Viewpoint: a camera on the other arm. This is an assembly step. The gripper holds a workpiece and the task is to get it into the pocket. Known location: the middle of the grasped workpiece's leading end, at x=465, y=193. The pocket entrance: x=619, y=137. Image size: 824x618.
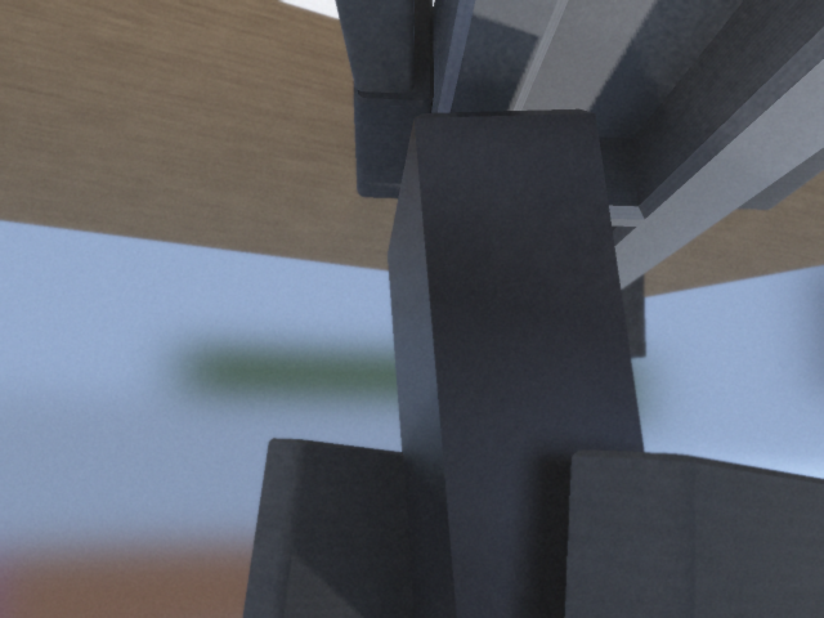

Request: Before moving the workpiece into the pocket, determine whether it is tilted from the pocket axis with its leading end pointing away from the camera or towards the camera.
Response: Towards

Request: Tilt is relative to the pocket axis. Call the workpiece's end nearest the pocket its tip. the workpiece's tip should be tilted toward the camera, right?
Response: no

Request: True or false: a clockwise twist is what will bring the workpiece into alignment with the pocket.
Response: False

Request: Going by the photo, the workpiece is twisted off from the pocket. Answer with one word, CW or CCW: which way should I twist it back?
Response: CCW

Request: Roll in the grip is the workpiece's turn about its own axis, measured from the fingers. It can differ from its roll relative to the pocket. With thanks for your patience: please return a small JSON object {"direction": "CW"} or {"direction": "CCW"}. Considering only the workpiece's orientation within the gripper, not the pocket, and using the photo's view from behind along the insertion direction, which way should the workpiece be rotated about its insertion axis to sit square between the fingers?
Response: {"direction": "CW"}

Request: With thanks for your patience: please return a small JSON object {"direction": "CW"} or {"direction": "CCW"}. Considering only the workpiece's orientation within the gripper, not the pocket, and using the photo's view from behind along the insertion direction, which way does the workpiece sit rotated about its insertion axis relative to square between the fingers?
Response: {"direction": "CCW"}

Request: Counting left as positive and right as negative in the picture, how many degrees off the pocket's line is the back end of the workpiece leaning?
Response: -5°

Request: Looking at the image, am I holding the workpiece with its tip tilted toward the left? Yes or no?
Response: Yes
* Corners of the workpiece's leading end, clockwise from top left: x=423, y=113, x=579, y=109, x=491, y=241, x=393, y=245
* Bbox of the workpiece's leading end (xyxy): [393, 109, 579, 245]
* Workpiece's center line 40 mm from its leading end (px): x=501, y=551
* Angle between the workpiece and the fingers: 10 deg
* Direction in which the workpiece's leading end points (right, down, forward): [-0.08, -0.98, 0.20]

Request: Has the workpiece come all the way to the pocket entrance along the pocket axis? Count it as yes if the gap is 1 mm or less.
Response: No
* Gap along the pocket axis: 5 mm
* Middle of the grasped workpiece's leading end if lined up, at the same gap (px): x=622, y=181
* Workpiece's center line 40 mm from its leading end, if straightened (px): x=469, y=553
